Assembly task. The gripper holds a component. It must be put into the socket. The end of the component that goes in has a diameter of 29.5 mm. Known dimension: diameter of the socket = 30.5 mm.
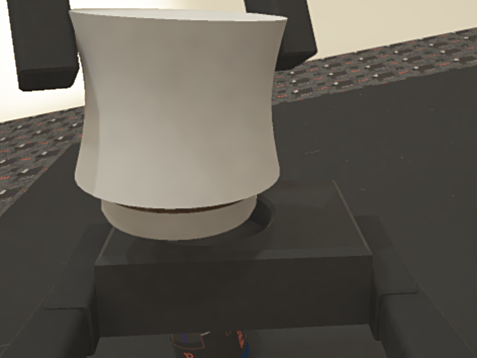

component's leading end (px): (181, 206)
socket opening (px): (207, 211)
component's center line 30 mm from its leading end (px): (181, 54)
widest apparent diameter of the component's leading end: 146 px
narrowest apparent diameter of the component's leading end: 59 px
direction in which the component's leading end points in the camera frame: [-0.05, 0.97, 0.23]
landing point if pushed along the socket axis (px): (182, 252)

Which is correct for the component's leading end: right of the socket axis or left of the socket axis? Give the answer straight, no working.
left

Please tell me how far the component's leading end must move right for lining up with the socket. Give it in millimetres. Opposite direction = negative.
5.6

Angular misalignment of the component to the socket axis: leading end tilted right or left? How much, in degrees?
left, 2°

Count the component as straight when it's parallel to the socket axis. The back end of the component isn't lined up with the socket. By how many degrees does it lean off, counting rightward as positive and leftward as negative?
+2°

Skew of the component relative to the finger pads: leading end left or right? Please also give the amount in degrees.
left, 2°

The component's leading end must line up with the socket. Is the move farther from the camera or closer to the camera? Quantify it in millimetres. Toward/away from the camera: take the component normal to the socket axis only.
farther, 18.3 mm

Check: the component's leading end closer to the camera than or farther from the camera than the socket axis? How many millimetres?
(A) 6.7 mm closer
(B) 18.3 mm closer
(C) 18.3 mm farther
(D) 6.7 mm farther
B
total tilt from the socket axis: 2°
